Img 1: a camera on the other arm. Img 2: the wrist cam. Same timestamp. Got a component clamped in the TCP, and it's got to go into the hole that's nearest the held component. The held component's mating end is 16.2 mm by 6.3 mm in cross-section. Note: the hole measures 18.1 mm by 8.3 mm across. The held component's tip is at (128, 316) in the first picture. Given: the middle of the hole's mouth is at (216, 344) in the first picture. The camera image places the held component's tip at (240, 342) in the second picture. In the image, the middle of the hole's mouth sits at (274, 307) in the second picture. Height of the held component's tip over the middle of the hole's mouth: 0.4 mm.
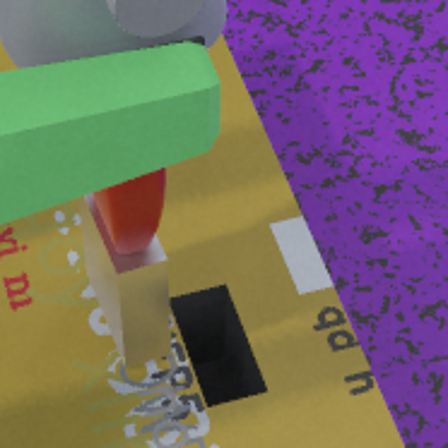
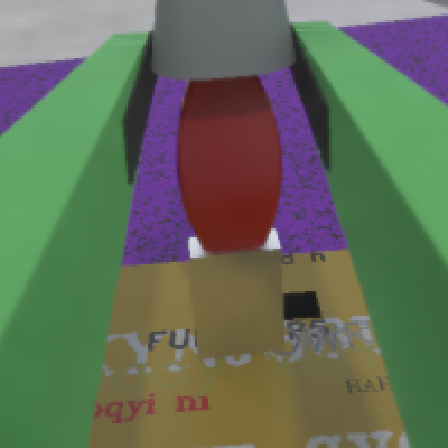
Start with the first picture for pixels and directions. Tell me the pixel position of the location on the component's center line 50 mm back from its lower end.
(106, 42)
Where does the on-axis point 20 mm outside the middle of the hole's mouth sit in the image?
(217, 251)
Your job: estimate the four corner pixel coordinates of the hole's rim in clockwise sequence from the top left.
(167, 298), (226, 283), (268, 391), (207, 407)
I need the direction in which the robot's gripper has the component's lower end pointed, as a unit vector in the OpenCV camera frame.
[0.00, 0.54, 0.84]
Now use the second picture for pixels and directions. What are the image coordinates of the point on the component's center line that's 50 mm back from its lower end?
(224, 92)
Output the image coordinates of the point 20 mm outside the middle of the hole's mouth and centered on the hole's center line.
(270, 218)
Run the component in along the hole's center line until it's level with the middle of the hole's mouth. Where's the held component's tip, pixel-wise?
(240, 345)
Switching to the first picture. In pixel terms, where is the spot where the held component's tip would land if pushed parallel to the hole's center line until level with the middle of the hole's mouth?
(128, 318)
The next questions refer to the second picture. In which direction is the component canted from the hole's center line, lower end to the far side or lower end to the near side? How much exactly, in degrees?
0°
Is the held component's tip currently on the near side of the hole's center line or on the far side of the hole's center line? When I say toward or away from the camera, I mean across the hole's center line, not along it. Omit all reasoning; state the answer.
Near side
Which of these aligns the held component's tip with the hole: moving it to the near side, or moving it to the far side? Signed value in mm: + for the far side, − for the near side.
10
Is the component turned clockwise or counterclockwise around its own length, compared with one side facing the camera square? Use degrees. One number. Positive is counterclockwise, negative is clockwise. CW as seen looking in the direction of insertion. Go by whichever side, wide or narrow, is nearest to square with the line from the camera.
3
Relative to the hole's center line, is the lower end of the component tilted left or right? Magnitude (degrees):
0°
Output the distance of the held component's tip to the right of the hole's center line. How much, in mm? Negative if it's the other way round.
-7
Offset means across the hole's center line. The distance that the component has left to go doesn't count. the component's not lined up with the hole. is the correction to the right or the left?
to the right
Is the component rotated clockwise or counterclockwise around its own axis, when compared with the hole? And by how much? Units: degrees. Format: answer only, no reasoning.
Counterclockwise, 3°
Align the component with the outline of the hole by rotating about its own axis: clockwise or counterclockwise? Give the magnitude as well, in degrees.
Clockwise, 3°
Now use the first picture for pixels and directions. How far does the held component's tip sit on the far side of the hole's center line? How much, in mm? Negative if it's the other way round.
5
